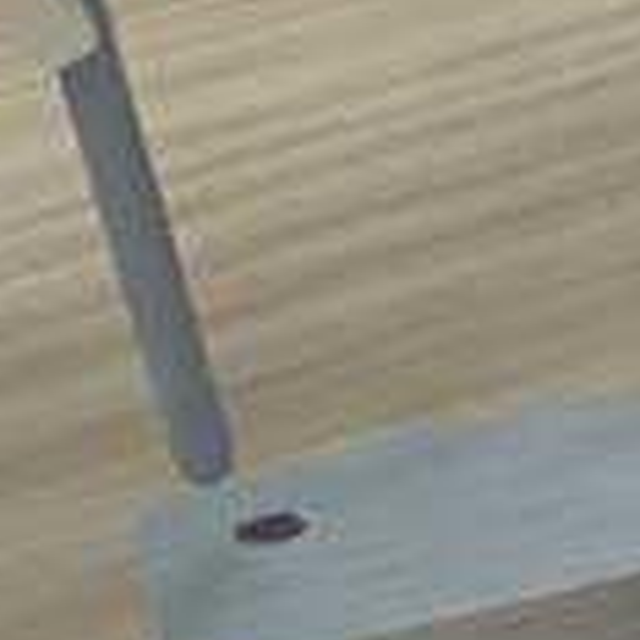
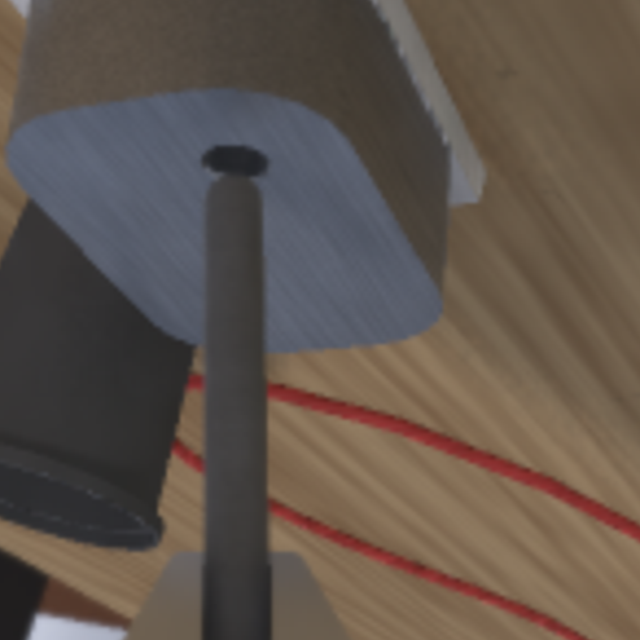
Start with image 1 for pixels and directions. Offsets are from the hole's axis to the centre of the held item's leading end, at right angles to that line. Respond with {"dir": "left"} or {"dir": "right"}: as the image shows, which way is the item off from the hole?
{"dir": "left"}
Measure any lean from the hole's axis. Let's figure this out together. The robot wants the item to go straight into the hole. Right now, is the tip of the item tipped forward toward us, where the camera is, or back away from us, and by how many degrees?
Forward toward us, 8 degrees.
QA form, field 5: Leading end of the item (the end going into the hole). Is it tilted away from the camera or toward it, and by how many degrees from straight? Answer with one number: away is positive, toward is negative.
-8°
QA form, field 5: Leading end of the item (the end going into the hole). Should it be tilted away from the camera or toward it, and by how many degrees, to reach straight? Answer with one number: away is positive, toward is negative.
8°
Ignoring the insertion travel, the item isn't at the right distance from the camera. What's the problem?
It's too far from the camera.
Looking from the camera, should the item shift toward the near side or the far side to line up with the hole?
Near side
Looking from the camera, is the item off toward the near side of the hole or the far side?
Far side
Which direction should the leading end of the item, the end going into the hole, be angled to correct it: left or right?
left
